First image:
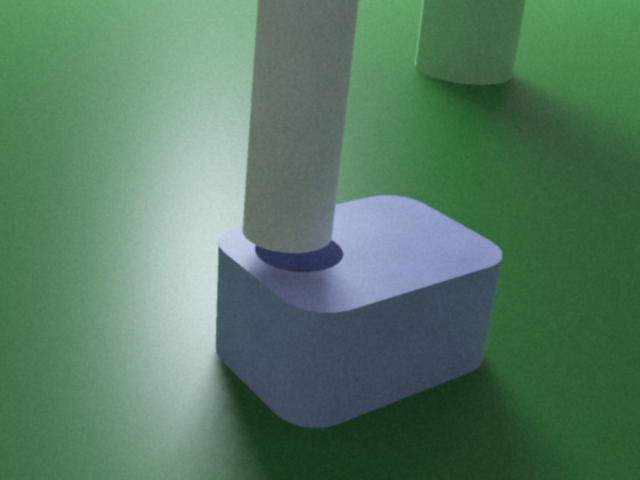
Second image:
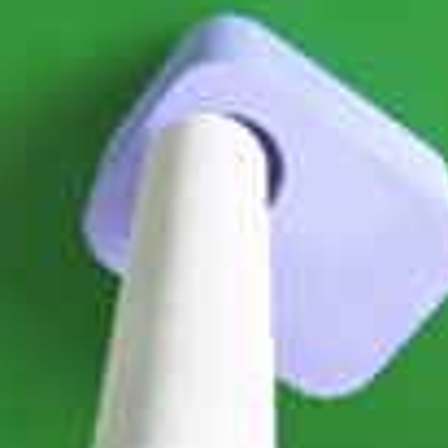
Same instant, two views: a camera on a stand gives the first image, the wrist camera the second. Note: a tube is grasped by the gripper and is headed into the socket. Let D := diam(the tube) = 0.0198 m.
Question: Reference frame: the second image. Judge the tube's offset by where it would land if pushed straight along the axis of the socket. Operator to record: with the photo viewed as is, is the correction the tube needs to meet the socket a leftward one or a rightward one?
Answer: Rightward

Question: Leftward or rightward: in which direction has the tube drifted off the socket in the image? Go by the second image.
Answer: Leftward

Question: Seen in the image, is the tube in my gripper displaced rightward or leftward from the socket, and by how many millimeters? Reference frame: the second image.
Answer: Leftward, 3.4 mm

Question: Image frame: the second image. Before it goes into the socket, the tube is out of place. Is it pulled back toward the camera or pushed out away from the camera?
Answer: Pulled back

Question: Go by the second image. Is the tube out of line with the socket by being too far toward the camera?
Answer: Yes
